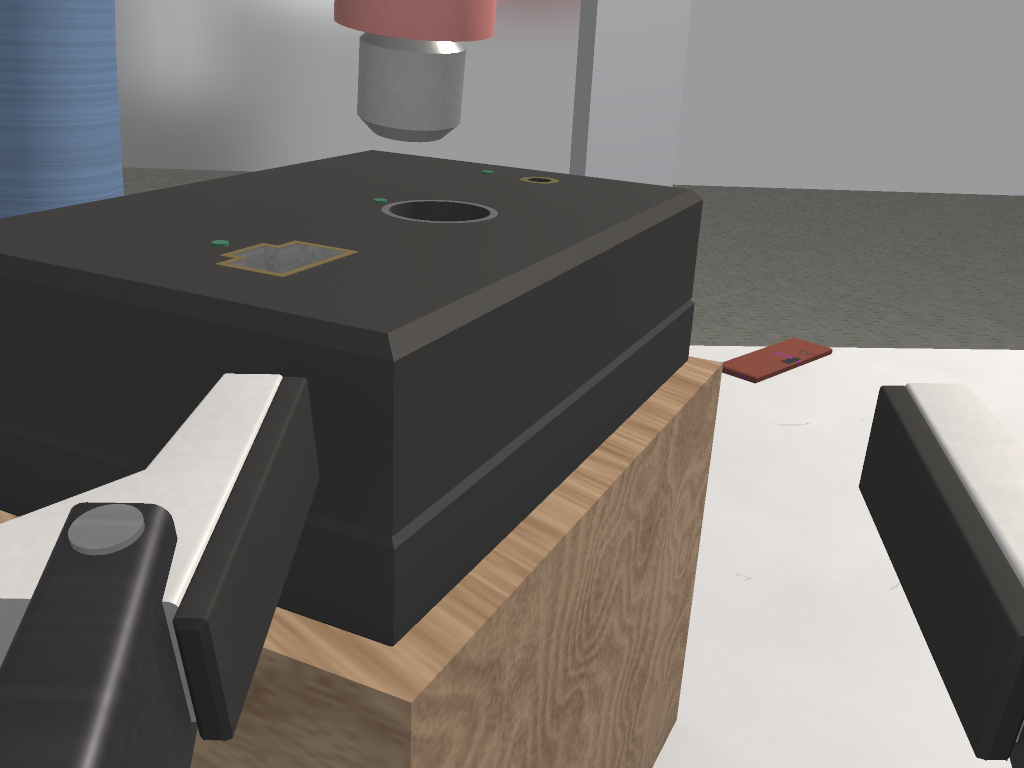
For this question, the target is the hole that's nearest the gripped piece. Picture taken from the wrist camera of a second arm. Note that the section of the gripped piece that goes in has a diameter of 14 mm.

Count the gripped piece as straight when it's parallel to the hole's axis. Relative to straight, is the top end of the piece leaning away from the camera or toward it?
It leans 7 degrees toward the camera.
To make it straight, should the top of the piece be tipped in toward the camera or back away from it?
It should be tipped 7 degrees back away from the camera.
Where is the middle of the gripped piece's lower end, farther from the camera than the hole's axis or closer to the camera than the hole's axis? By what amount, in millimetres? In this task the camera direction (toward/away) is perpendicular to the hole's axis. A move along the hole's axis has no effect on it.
1 mm closer
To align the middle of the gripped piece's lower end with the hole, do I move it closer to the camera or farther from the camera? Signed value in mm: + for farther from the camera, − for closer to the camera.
1
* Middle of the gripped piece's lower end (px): (408, 132)
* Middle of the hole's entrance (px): (439, 211)
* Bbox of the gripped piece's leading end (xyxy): [372, 123, 443, 142]
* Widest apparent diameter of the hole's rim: 101 px
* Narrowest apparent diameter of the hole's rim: 20 px
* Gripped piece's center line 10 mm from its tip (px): (412, 57)
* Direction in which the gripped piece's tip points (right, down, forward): [-0.11, 0.88, 0.46]
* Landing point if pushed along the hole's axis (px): (407, 211)
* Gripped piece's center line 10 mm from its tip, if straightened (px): (408, 55)
